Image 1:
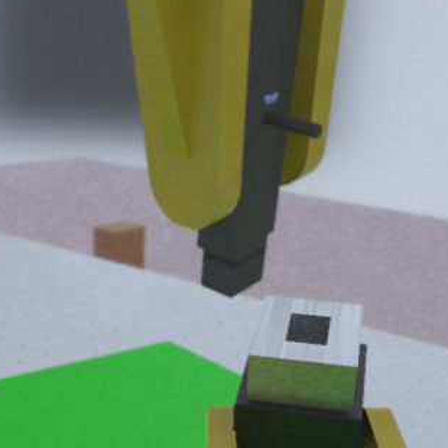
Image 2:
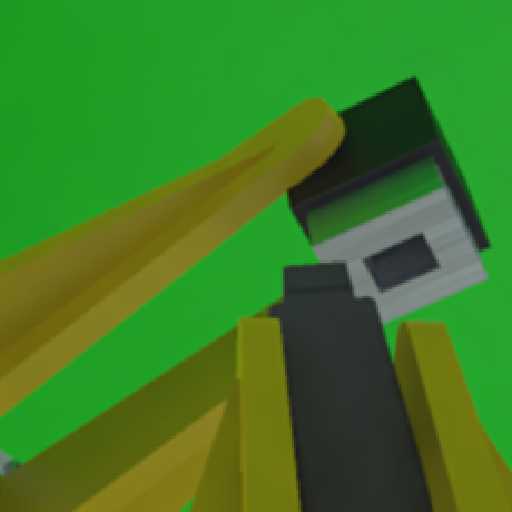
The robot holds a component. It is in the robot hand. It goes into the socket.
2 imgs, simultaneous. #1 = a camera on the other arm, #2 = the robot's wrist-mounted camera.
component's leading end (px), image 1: (231,283)
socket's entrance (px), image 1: (308,328)
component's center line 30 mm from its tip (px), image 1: (259,16)
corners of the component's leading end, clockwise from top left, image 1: (200,286), (231,268), (262,280), (231,299)
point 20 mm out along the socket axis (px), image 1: (322,186)
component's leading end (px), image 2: (313,280)
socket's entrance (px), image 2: (401,263)
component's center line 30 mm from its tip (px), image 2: (362,494)
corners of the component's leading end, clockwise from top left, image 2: (282,265), (345,260), (344,294), (282,299)
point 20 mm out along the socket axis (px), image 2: (431,375)
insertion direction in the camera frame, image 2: [-0.02, -0.59, 0.80]
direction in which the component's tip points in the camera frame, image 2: [-0.07, -0.63, 0.77]
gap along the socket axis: 10 mm
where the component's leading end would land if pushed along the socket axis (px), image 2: (305,229)
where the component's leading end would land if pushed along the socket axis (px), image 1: (229,350)

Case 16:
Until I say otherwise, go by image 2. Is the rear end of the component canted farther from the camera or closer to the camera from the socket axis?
farther

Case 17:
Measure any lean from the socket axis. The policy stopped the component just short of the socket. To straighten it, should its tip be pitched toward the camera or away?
Its tip should be pitched away from the camera.

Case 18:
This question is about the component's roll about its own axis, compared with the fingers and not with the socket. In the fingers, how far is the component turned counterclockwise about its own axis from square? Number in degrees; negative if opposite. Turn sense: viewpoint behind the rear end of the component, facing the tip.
4.1

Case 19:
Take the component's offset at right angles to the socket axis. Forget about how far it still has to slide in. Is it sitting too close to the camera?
Yes

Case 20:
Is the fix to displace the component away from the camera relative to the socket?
Yes

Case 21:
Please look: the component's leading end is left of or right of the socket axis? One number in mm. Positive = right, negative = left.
-10

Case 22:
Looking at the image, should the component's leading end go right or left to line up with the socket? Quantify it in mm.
right, 10 mm

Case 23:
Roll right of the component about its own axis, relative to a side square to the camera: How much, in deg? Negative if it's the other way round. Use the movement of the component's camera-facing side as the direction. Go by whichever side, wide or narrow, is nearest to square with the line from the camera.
10.5

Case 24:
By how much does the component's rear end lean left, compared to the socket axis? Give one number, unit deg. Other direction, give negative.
-1.9

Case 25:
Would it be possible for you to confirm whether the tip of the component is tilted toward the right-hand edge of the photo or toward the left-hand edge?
It is tilted toward the left-hand edge.

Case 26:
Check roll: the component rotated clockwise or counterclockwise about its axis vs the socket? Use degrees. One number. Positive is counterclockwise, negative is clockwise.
-25.8
